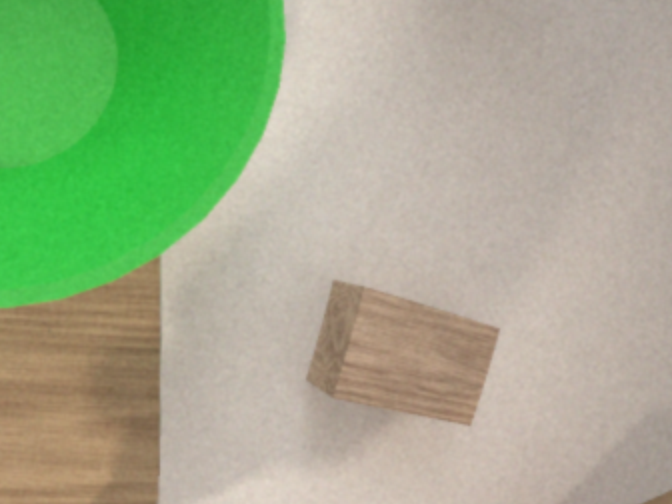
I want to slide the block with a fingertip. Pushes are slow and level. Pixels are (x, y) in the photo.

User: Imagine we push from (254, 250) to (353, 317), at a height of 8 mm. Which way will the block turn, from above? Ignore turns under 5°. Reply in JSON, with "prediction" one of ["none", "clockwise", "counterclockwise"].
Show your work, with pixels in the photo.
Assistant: In the photo, it goes mostly right.
The center of mass is at (406, 354).
The push's line passes through the center of mass.
Pushing right, through the center of mass, slides it with almost no turn.
Answer: {"prediction": "none"}
